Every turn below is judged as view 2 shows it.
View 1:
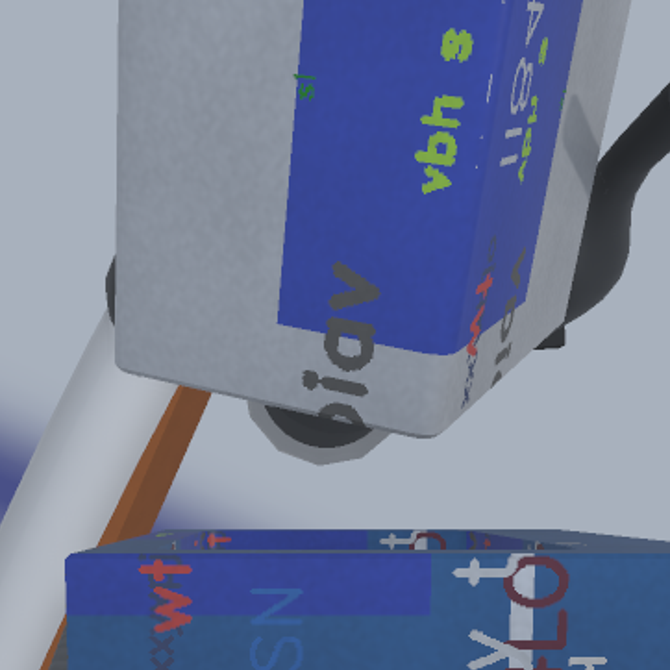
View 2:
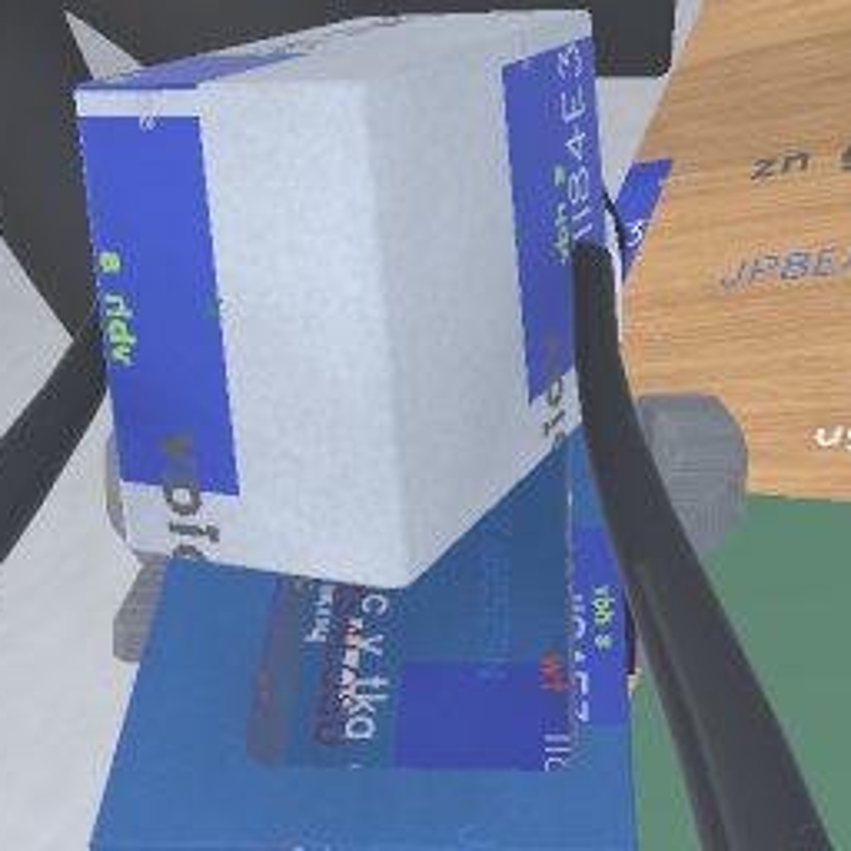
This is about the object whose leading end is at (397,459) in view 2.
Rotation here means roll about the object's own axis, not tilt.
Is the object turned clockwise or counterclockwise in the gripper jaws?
clockwise
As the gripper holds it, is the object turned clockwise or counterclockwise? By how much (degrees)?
clockwise, 25.5°
